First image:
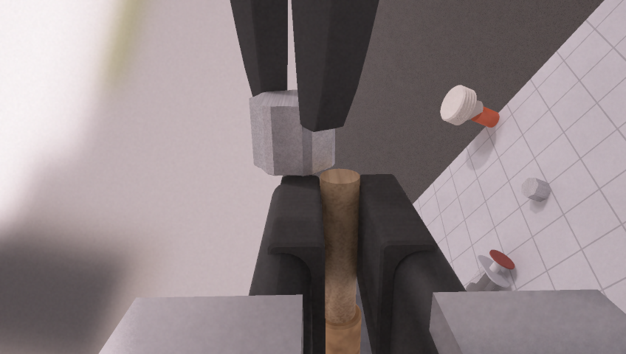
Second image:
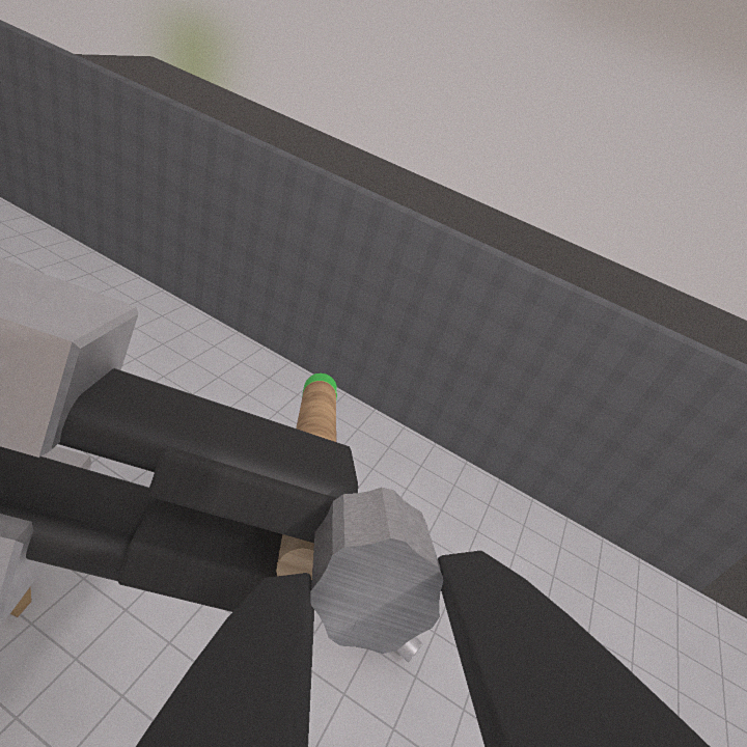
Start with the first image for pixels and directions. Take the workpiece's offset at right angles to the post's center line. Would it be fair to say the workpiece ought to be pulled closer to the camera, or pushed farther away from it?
pulled
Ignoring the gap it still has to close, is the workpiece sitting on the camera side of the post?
No
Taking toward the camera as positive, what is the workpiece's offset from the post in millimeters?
-8.8 mm
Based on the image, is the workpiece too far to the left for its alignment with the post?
Yes
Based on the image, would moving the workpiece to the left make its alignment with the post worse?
Yes
